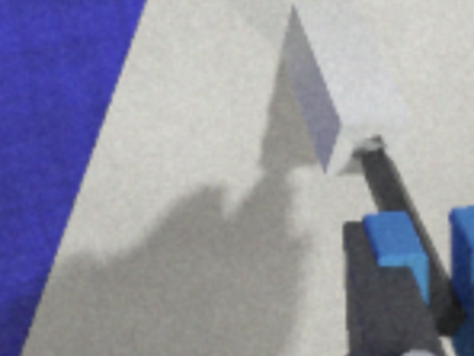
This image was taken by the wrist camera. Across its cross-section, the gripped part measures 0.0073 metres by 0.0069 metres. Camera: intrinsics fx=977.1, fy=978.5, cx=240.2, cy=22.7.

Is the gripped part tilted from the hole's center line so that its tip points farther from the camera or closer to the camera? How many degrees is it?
farther, 28 degrees
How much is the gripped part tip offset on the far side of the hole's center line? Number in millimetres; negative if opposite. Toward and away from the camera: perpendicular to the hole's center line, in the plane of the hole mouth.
-1
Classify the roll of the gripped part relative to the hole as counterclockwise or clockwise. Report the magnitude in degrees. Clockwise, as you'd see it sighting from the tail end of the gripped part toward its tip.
Hard to tell from this view: probably between 0 degrees and 37 degrees counterclockwise. I'd look again from closer, or from another side.
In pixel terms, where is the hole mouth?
[368, 149]
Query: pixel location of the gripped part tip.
[376, 162]
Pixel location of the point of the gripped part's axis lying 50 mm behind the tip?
[424, 272]
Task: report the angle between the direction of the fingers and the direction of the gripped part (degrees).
0 degrees
